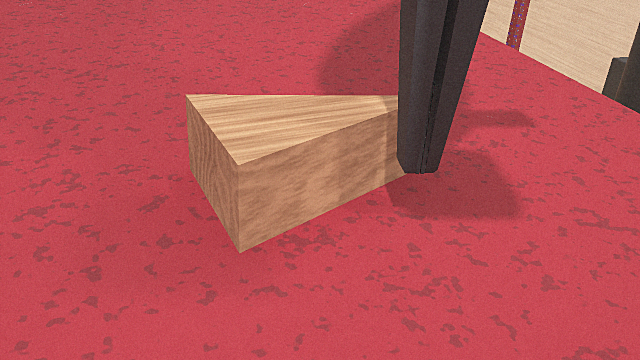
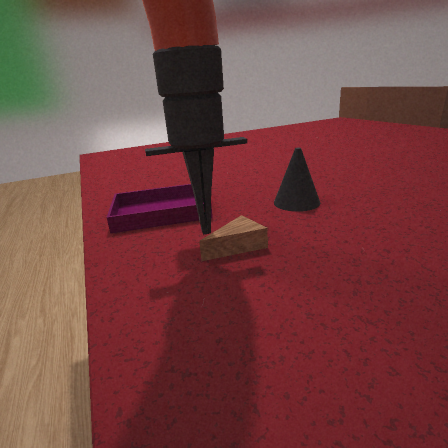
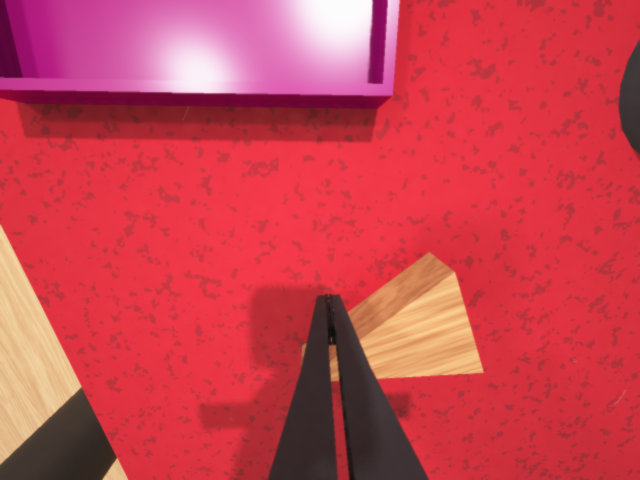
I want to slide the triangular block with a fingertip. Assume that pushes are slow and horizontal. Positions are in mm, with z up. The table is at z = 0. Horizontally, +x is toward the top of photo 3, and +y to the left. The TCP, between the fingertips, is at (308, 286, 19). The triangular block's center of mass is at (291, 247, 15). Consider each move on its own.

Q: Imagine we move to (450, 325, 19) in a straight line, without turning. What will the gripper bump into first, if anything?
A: The tray

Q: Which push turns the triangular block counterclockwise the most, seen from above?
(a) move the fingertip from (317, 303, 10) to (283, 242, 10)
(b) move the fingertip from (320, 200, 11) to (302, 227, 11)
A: (a)

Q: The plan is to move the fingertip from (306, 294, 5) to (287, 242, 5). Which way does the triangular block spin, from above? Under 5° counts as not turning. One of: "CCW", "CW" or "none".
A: CCW

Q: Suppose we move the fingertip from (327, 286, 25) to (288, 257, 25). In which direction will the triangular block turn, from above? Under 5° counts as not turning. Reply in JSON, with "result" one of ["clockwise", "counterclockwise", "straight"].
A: {"result": "counterclockwise"}

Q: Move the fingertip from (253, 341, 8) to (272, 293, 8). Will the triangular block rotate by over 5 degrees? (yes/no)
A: no

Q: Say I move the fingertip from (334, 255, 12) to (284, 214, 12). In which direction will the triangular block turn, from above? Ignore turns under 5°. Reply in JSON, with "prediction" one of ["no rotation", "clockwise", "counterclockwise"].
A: {"prediction": "clockwise"}
